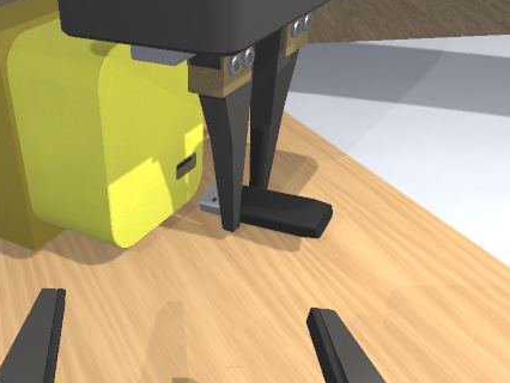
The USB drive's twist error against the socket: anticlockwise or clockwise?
The twist error is anticlockwise.

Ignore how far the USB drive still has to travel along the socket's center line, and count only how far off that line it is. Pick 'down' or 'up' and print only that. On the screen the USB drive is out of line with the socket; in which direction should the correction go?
up

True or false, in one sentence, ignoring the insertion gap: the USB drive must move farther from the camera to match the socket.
False, it must not move farther from the camera.

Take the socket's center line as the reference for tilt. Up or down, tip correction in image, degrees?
Up 3°

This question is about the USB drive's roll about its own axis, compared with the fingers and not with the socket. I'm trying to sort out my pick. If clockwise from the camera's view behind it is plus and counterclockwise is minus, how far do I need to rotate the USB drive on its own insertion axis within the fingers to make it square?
21°

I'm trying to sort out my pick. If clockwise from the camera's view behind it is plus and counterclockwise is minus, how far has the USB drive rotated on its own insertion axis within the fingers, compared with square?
-21°

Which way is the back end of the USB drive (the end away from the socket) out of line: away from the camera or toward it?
Toward it
